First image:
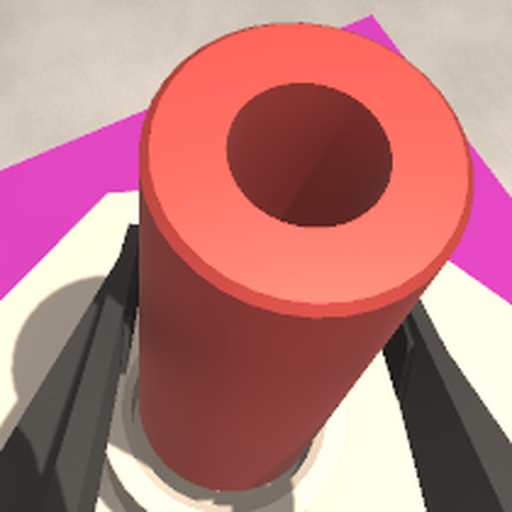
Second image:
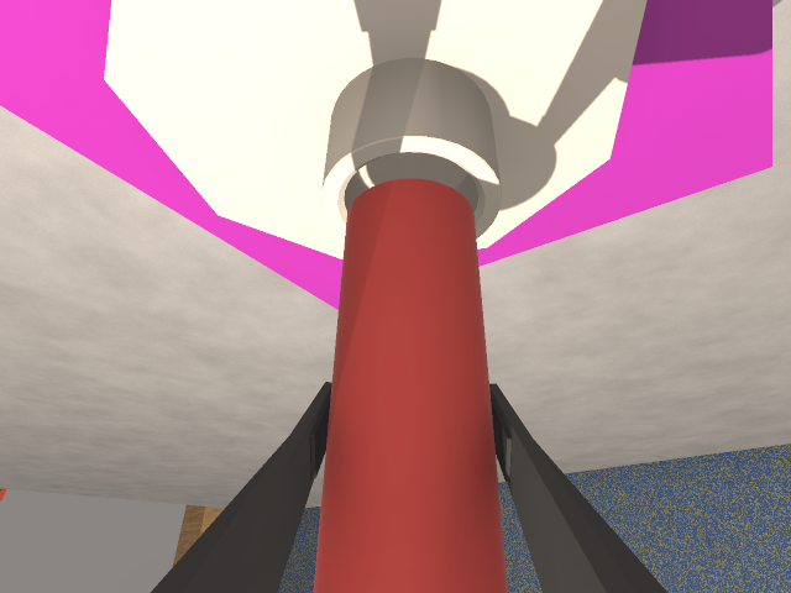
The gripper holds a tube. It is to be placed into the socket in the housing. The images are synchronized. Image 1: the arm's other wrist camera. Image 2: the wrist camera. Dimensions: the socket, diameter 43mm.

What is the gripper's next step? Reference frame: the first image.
It's lined up and straight, so guide it straight in.
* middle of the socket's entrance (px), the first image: (225, 406)
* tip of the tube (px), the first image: (228, 398)
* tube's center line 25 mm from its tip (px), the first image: (239, 365)
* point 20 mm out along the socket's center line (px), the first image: (233, 381)
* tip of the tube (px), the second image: (410, 224)
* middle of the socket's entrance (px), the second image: (410, 208)
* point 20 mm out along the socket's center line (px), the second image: (410, 259)
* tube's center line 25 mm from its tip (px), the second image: (410, 292)
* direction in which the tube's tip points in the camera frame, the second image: [0.02, -0.86, 0.50]
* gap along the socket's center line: 6.6 mm
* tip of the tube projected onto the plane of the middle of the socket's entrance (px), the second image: (410, 208)
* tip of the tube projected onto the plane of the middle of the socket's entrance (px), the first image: (226, 406)
